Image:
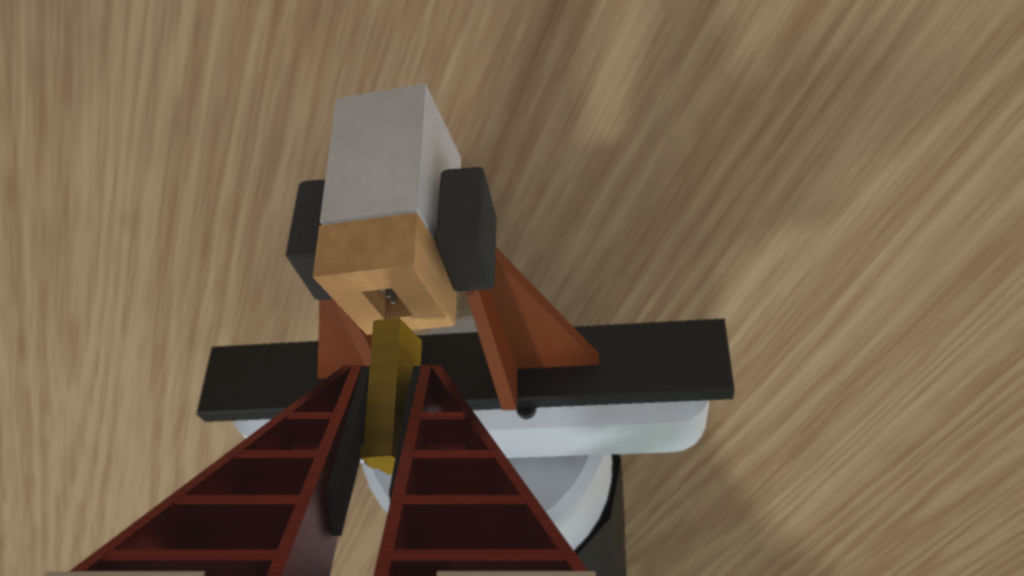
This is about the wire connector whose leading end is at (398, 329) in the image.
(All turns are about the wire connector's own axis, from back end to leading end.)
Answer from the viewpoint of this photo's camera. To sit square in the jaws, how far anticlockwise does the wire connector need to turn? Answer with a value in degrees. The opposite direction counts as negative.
-15

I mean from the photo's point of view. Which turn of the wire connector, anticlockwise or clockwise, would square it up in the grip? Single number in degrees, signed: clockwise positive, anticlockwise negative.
+15

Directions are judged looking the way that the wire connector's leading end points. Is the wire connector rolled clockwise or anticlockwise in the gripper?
anticlockwise

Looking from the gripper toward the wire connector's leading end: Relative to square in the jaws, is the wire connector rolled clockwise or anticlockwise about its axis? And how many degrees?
anticlockwise, 15°
